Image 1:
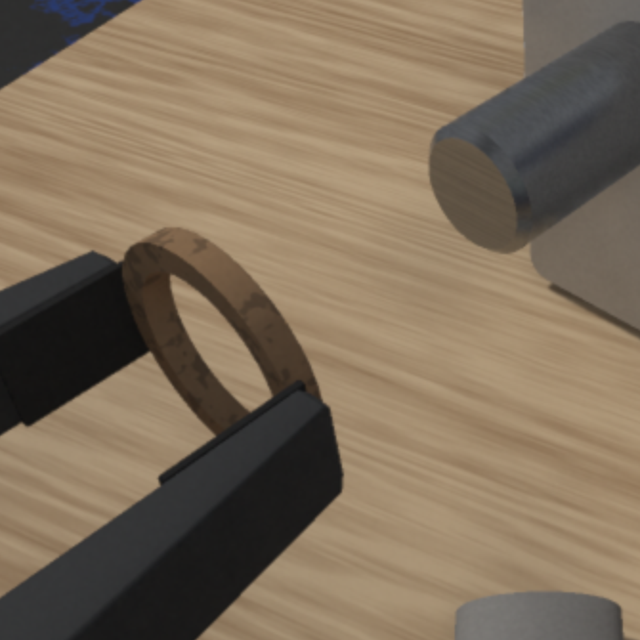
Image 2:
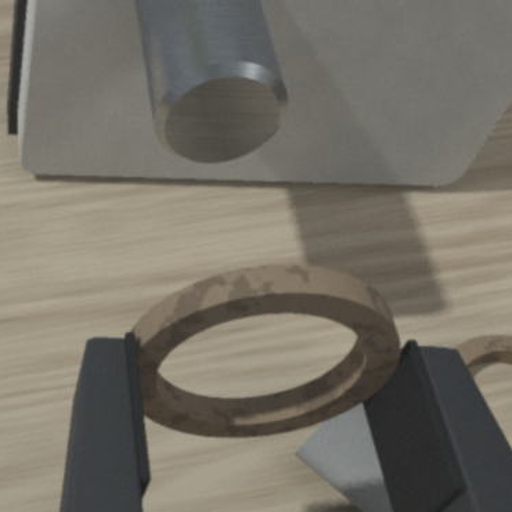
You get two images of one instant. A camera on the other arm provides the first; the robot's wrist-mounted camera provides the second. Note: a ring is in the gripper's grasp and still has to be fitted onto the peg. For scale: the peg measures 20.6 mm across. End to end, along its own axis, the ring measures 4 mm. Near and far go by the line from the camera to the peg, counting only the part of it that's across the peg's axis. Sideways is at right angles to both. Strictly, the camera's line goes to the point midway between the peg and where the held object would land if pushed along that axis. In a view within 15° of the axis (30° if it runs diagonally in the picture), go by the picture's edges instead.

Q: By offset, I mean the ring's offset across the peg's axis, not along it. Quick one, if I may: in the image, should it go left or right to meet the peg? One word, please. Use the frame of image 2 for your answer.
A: right
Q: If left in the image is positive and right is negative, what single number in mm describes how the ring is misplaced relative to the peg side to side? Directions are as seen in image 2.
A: +2.1 mm
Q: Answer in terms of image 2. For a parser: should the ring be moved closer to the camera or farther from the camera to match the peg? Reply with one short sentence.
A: It should be moved closer to the camera.
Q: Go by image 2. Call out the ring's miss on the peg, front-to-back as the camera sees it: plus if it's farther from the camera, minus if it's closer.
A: +0.6 mm
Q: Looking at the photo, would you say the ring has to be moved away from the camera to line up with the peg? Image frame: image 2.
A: No
